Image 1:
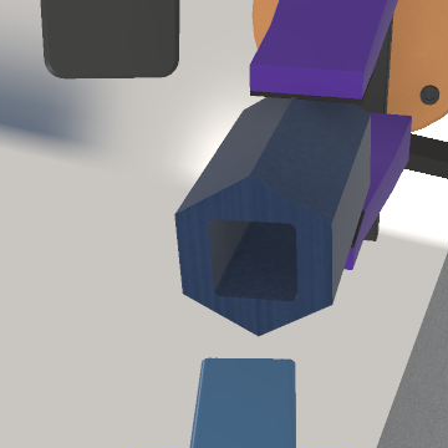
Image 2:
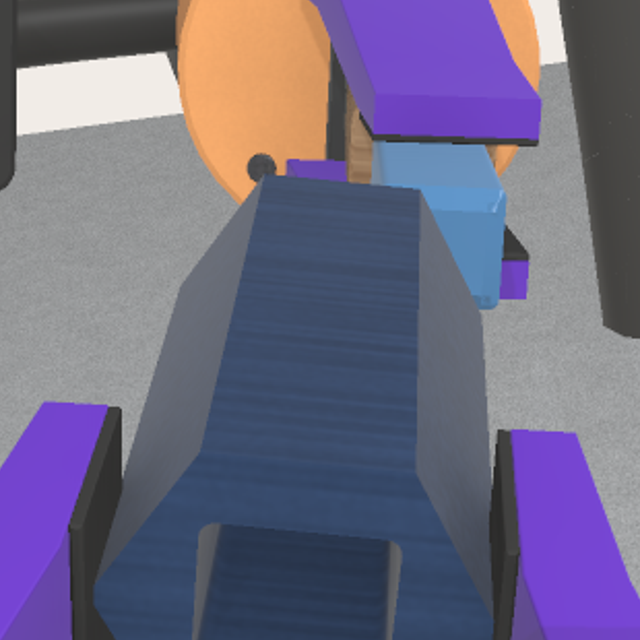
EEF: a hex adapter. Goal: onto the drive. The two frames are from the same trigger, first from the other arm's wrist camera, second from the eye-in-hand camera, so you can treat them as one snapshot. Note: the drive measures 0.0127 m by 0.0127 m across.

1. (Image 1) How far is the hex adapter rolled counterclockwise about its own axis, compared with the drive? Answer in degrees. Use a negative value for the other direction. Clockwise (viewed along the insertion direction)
-2

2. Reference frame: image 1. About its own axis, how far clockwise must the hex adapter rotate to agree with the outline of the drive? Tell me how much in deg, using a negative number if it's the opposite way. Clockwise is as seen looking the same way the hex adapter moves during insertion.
-2

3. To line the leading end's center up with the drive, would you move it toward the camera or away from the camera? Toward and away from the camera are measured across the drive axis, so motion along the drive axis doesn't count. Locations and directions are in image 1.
Away

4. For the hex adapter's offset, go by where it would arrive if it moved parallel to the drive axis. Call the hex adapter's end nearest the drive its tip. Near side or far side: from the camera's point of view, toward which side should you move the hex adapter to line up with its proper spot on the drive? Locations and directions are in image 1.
Far side

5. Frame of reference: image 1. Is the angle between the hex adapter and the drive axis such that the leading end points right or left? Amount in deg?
Left, 11 degrees

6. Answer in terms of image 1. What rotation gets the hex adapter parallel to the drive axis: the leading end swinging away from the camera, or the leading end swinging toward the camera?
Toward

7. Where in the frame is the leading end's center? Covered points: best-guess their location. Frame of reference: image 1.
x=253, y=261

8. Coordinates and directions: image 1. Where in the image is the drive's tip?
x=249, y=389

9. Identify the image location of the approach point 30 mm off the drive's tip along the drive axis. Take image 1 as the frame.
x=255, y=287

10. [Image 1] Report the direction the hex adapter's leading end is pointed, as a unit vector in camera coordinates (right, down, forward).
[-0.22, 0.54, -0.82]

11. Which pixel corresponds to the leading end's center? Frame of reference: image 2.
x=331, y=299

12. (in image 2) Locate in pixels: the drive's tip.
x=441, y=252

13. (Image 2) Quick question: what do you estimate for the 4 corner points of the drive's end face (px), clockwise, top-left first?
x=392, y=198, x=497, y=204, x=490, y=304, x=386, y=299

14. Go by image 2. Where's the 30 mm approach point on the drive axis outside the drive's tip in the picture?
x=463, y=345

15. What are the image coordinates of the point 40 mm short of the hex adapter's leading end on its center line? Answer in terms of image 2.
x=298, y=573

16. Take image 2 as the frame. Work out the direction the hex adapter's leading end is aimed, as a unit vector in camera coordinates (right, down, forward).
[0.03, -0.40, 0.92]

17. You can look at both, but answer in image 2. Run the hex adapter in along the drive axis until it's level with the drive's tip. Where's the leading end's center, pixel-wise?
x=332, y=248

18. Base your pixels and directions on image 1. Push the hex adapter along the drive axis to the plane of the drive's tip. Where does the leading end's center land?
x=249, y=321

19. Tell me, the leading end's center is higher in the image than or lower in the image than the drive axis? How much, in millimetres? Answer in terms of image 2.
Higher, 0.4 mm

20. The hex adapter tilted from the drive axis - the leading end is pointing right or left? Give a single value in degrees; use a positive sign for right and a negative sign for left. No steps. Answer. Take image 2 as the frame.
+3
